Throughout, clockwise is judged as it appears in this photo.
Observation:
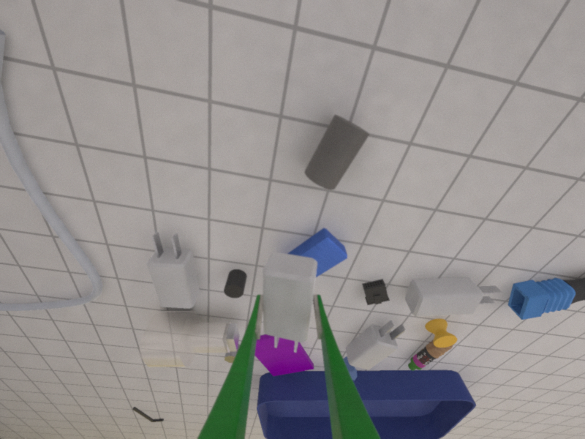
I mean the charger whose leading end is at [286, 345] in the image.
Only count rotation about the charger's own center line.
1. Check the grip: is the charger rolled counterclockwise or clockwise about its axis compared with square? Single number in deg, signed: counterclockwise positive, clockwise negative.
-12

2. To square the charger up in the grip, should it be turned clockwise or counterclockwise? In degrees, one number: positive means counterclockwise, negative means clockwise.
12
